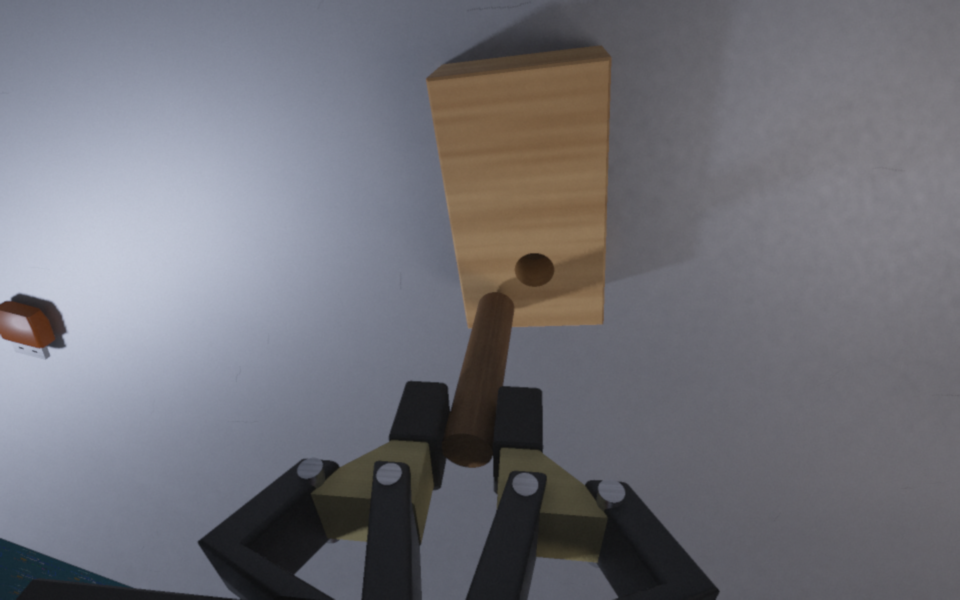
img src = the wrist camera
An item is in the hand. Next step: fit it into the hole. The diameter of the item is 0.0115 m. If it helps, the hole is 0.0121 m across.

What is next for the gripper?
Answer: Swing the item's rear end 2° to the right, pivoting on its tip. Move the item 10.7 mm to the right and 12.0 mm toward the viewer. Then push it straight in.
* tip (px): (496, 307)
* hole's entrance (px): (534, 270)
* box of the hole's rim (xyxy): [514, 252, 554, 286]
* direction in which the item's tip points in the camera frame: [0.15, -0.56, 0.82]
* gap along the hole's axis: 4.4 mm
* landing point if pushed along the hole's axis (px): (497, 299)
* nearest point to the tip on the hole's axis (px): (534, 277)
